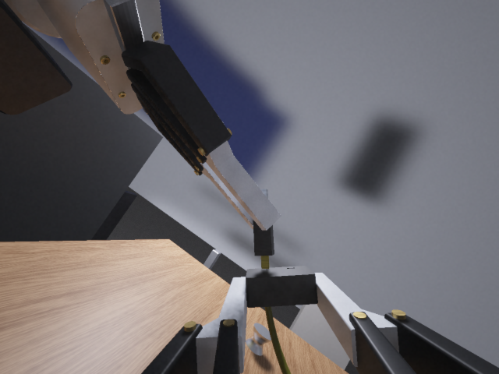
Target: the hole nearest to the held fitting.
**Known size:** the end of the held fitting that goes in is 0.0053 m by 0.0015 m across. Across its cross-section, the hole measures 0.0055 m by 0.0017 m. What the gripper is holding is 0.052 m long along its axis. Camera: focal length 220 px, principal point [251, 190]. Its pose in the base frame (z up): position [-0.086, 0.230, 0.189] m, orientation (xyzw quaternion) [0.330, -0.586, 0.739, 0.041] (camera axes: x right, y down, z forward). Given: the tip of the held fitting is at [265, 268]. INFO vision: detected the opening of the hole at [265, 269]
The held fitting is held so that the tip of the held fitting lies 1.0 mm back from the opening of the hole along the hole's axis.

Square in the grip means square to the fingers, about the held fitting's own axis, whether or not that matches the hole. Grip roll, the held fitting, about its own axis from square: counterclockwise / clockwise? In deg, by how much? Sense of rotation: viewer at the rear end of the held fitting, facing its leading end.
Can't tell exactly from this view: probably between 47 degrees clockwise and 11 degrees counterclockwise. I'd look again from closer, or from another side.

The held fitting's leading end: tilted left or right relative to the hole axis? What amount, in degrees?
Left, 1 degree

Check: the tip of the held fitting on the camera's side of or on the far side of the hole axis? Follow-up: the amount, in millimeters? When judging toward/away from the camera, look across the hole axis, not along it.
Can't tell exactly from this view: somewhere between 7.0 mm to the camera's side and 6.0 mm to the far side. A closer look or another angle would help.

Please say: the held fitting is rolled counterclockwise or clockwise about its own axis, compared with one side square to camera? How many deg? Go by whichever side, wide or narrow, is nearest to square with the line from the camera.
Unclear from this view: somewhere between 27 degrees clockwise and 30 degrees counterclockwise. A closer look or another angle would help.

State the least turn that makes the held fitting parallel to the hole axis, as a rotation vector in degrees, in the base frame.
[-3, 0, 2]

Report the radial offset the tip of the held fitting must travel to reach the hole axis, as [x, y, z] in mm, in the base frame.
[0.6, -1.3, -0.1]

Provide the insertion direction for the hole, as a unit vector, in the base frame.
[-0.55, -0.20, -0.81]

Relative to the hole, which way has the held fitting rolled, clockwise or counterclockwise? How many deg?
Hard to tell from this view: somewhere between 32 degrees clockwise and 26 degrees counterclockwise. A closer look or another angle would help.

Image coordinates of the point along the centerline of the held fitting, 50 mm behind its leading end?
[261, 193]

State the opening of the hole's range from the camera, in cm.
15.4 cm

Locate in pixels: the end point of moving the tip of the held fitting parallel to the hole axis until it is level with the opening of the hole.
[265, 270]
